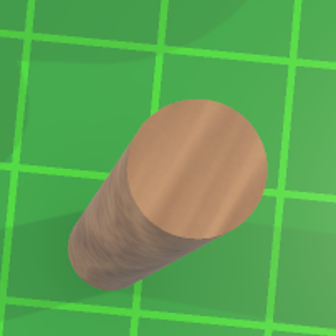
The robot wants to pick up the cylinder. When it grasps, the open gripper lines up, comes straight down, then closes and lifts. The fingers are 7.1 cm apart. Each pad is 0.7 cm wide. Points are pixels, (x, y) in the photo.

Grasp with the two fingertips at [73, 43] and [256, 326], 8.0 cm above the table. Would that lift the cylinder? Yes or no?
Yes
